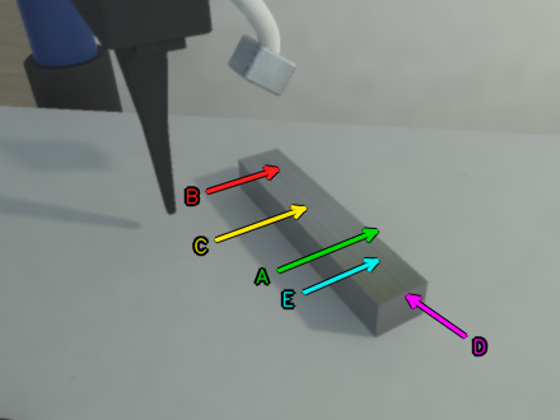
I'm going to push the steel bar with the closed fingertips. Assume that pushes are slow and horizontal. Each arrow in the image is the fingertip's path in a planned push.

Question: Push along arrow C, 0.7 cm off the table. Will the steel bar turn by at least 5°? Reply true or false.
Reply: true
